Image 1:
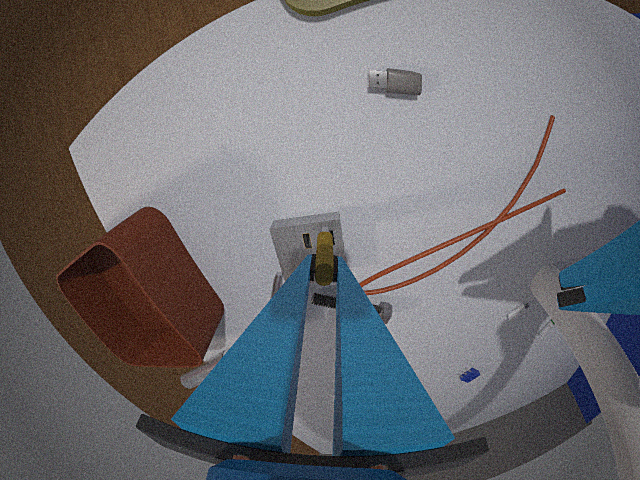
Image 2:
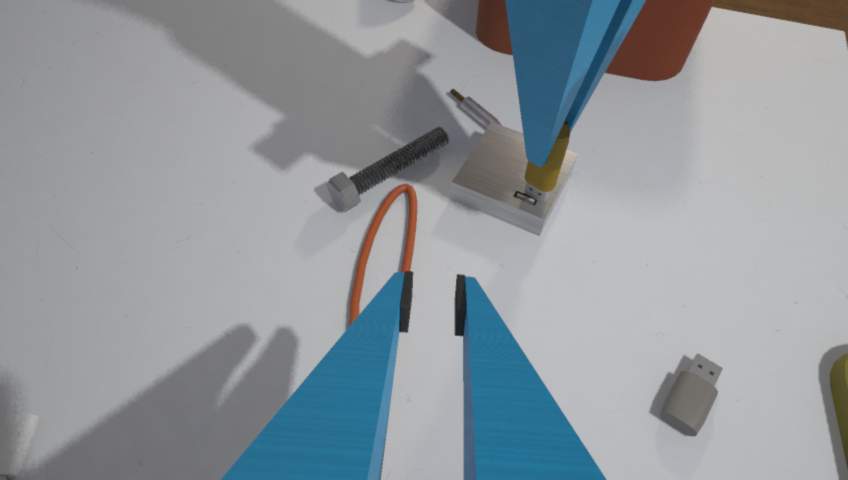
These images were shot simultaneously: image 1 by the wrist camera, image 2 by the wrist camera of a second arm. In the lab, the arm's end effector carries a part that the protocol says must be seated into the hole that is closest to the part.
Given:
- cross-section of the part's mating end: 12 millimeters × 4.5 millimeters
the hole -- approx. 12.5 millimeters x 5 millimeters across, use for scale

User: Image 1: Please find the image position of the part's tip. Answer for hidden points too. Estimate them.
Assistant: (324, 233)
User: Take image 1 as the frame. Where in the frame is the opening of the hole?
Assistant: (330, 238)
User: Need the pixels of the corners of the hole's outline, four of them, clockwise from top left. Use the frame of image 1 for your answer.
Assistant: (325, 231), (332, 230), (335, 245), (328, 245)
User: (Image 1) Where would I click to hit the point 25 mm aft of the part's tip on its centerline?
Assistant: (324, 251)
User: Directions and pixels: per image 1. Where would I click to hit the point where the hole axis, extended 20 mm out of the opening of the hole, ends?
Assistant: (330, 252)
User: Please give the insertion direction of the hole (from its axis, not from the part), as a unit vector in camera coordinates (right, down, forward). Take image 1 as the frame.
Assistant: [0.05, -0.48, 0.88]
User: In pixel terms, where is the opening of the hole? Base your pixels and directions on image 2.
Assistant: (525, 197)
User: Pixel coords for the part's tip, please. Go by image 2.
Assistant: (535, 195)
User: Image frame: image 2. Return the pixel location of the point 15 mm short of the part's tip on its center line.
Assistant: (540, 177)
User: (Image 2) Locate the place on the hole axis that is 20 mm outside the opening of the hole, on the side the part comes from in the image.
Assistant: (531, 172)
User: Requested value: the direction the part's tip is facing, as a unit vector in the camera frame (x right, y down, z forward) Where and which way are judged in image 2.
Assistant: [0.00, 0.55, 0.84]
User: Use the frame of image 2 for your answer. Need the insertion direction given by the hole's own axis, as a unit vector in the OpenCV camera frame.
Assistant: [-0.01, 0.57, 0.82]
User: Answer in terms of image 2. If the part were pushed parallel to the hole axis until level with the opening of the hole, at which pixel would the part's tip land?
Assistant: (535, 196)
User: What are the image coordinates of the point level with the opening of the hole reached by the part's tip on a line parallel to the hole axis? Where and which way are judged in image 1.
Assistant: (324, 233)
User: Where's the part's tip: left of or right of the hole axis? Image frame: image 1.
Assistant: left
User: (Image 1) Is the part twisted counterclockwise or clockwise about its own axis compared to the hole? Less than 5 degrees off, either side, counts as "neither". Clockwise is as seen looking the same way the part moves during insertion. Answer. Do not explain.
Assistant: clockwise
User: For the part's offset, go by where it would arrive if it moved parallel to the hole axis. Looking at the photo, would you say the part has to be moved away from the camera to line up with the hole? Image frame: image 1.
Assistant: Yes
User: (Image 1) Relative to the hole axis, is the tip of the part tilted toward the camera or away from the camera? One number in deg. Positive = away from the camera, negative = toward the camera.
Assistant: 0.2
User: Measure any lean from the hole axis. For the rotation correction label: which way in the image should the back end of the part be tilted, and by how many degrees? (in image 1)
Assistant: Left, 1.7°
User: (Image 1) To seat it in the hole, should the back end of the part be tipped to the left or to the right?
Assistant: left
